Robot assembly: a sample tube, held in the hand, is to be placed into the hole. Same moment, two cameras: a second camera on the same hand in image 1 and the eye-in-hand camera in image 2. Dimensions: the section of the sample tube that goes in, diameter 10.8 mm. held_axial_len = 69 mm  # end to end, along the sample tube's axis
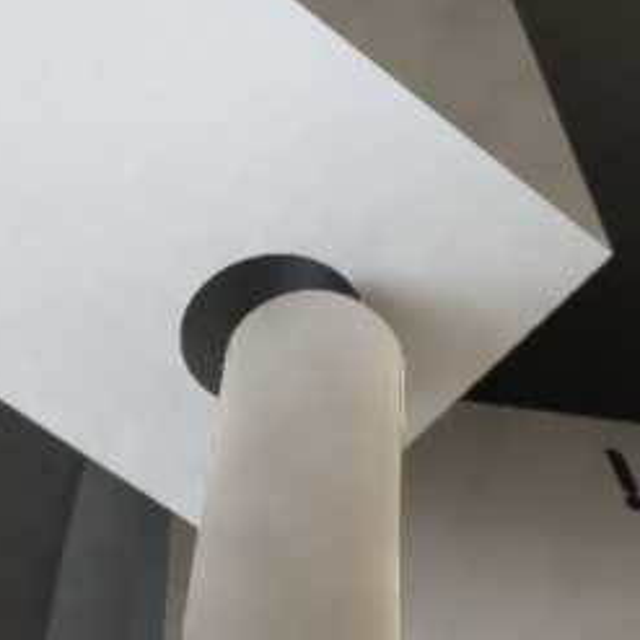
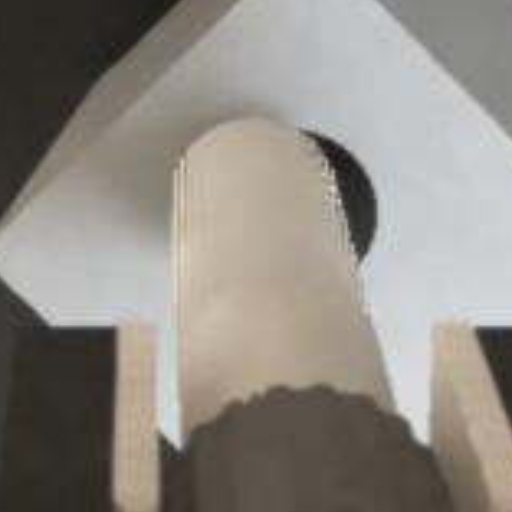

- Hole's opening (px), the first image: [274, 333]
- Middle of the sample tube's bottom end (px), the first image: [315, 357]
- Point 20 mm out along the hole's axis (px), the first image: [300, 559]
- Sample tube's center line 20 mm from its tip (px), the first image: [294, 588]
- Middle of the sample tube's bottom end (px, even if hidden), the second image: [253, 194]
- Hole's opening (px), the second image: [290, 213]
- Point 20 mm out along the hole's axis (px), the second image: [261, 307]
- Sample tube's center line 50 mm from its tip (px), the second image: [297, 487]
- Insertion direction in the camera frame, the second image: [0.14, -0.33, 0.93]
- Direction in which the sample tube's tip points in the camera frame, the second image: [0.00, -0.34, 0.94]
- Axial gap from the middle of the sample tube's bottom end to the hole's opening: 0.8 mm
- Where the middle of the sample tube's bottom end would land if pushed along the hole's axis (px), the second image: [254, 190]
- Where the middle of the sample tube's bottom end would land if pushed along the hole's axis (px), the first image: [314, 349]
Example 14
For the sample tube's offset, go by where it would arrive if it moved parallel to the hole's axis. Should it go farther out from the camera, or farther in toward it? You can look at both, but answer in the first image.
Farther in toward the camera, 1.6 mm.
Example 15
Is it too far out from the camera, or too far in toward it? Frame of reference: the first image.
Too far out from the camera, 1.6 mm.
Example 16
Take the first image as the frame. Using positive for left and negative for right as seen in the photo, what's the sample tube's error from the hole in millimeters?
-2.3 mm
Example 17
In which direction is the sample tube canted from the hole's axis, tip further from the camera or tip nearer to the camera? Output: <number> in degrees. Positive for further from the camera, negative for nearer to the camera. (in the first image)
1
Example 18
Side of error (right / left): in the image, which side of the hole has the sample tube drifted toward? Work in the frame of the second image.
Left
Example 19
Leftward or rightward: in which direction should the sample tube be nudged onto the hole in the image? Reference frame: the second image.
Rightward
